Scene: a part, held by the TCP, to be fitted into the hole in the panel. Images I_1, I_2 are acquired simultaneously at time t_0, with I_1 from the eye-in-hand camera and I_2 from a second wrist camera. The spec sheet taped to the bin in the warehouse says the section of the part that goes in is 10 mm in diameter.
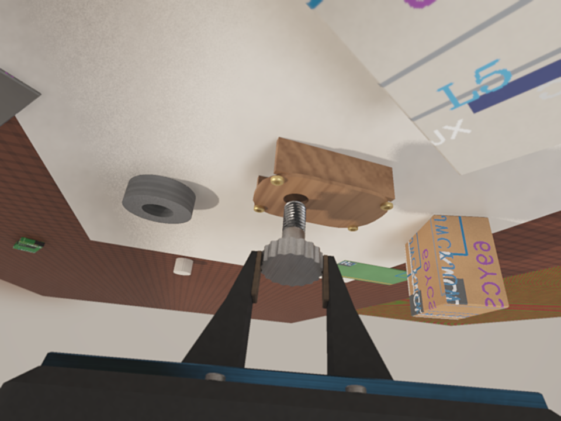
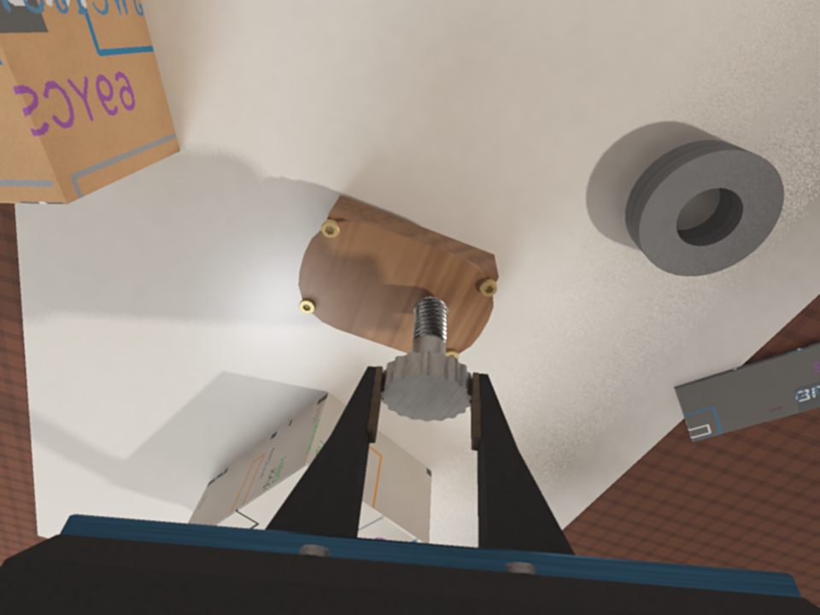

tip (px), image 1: (295, 207)
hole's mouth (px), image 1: (295, 199)
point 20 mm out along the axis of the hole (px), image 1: (293, 242)
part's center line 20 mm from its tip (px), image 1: (293, 244)
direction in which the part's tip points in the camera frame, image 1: [0.07, -0.74, 0.66]
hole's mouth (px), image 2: (430, 312)
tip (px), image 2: (431, 307)
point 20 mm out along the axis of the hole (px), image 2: (428, 350)
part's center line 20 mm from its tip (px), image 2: (428, 360)
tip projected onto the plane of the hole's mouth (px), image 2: (431, 303)
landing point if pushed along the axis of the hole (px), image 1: (295, 202)
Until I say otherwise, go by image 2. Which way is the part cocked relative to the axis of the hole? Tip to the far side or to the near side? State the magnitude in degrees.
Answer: 16.2° to the near side
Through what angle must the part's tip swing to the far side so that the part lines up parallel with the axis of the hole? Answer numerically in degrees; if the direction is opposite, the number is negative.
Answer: 16.2
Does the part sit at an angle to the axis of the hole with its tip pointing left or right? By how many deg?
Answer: 0.0°
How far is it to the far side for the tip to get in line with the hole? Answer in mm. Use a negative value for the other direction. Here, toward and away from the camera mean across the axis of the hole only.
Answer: 3.3
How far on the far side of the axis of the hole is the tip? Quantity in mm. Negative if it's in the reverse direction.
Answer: -3.3
